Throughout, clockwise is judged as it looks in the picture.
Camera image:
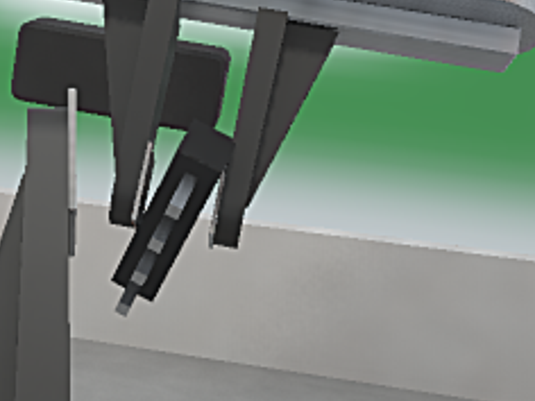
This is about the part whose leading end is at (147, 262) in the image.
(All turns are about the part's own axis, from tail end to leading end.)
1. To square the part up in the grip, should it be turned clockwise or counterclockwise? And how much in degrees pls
16 degrees counterclockwise
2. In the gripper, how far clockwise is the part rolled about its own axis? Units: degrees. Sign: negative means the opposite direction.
16
